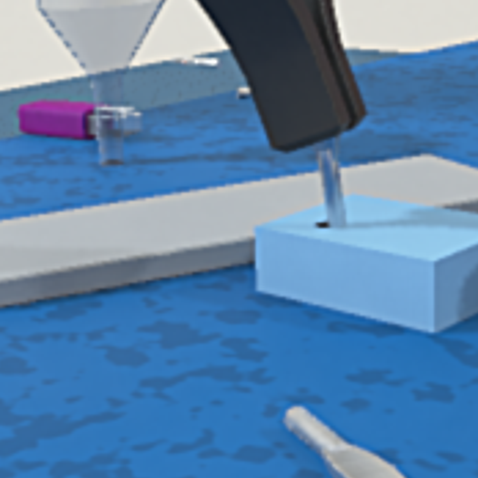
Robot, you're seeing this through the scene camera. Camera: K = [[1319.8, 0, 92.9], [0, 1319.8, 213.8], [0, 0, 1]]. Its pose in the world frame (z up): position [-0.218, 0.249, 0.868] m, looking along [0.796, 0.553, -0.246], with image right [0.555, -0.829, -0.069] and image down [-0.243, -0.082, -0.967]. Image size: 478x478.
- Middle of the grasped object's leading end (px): (337, 224)
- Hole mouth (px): (325, 224)
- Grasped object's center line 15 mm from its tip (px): (327, 156)
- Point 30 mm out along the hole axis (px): (322, 87)
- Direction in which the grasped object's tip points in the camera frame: [0.17, 0.97, 0.16]

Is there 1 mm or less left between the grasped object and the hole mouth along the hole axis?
Yes
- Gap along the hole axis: 0 mm
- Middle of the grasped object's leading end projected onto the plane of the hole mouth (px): (337, 226)

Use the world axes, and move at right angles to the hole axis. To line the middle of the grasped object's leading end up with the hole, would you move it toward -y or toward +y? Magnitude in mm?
+y, 3 mm

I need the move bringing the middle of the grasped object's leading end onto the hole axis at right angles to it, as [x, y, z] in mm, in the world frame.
[0.5, 3.0, 0.0]

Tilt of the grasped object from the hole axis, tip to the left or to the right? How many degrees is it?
Right, 7°

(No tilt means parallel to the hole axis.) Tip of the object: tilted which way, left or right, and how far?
7° to the right

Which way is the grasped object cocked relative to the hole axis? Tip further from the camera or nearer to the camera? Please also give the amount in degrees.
Hard to tell from this view: probably between 23° nearer and 7° further. A closer look or another angle would help.

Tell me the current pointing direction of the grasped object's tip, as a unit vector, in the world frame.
[-0.02, -0.14, -0.99]

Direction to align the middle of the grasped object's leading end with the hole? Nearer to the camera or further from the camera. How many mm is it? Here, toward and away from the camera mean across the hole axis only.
Can't tell exactly from this view: somewhere between 5 mm nearer and 5 mm further. A closer look or another angle would help.
